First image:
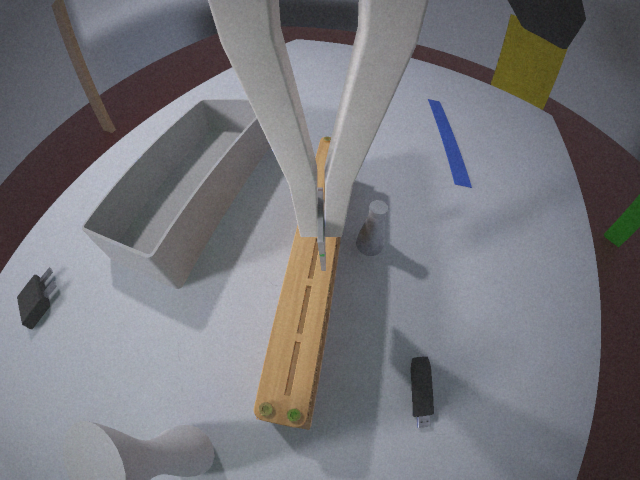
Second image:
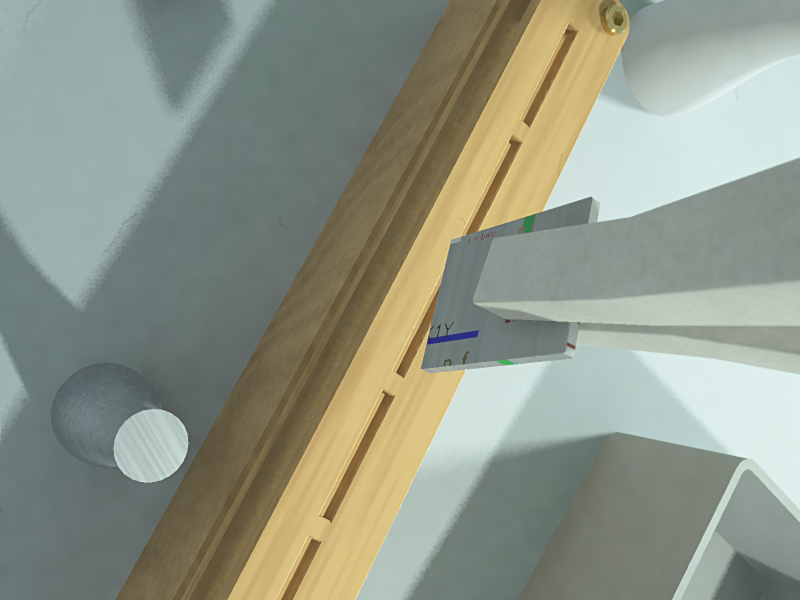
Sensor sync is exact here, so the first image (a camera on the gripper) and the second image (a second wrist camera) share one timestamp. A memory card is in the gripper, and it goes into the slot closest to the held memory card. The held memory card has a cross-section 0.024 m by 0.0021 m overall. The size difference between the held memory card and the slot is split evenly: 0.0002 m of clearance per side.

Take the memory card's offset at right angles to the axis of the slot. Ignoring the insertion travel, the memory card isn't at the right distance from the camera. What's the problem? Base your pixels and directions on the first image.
It's too close to the camera.
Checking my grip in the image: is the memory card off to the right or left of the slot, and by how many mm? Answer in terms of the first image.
Right, 4.4 mm
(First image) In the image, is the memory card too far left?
No
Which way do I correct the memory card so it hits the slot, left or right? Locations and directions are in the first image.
left
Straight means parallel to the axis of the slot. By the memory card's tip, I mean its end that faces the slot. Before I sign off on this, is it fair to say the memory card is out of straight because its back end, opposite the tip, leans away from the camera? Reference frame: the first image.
No
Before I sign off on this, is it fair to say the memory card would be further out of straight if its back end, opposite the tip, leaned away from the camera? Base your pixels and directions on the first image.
No
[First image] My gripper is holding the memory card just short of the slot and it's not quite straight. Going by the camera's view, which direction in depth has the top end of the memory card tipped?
Toward the camera
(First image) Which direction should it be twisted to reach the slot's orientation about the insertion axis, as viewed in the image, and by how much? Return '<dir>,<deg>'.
clockwise,9
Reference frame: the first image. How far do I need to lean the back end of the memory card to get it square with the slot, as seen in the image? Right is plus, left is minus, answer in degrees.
3°
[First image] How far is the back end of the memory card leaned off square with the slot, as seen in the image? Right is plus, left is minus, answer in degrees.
-3°
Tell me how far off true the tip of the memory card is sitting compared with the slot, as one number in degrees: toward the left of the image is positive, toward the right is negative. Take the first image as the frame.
-3°
